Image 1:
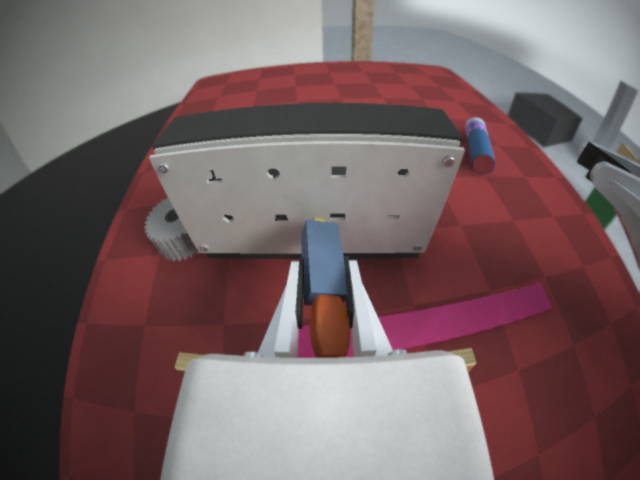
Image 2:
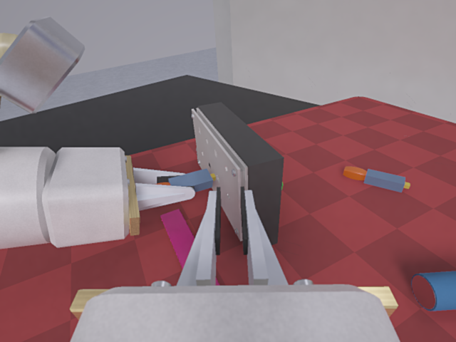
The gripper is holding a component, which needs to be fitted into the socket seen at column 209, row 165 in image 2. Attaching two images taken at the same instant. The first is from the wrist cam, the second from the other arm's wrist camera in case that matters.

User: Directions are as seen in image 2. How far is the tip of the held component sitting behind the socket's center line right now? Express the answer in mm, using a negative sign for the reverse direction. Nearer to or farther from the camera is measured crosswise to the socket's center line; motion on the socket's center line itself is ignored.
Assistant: -12.4
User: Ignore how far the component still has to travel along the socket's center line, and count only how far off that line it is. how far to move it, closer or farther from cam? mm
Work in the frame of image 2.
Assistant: farther, 12.4 mm
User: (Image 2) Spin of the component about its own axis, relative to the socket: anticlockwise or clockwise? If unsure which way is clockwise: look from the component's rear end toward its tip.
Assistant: clockwise
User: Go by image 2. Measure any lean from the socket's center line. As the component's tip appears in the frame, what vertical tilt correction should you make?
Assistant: Tip tilted down
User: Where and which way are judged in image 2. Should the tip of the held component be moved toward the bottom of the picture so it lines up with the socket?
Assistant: no
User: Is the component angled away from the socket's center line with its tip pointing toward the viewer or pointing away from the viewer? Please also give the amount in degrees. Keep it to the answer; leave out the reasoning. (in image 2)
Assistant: 5° away
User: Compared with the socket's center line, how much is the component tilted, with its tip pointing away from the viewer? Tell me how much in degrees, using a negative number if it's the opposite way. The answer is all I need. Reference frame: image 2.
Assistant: 5
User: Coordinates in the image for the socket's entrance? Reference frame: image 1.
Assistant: [281, 217]
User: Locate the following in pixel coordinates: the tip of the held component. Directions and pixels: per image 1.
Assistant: [318, 220]
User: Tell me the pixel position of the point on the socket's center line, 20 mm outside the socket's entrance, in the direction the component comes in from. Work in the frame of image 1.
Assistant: [276, 255]
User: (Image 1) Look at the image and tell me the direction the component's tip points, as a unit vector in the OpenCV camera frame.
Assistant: [-0.08, -0.77, 0.64]
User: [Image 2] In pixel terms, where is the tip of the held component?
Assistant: [214, 176]
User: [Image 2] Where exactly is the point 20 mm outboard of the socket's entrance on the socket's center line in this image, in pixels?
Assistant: [188, 170]
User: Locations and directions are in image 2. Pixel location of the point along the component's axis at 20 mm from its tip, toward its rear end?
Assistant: [193, 182]
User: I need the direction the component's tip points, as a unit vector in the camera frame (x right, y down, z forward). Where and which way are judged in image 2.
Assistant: [0.90, -0.25, 0.34]
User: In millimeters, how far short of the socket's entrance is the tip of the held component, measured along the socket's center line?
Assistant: 0.3 mm
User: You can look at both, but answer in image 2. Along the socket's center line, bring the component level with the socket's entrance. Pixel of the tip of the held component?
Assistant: [215, 176]
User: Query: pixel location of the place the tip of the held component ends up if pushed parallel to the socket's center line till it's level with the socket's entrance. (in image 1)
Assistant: [318, 220]
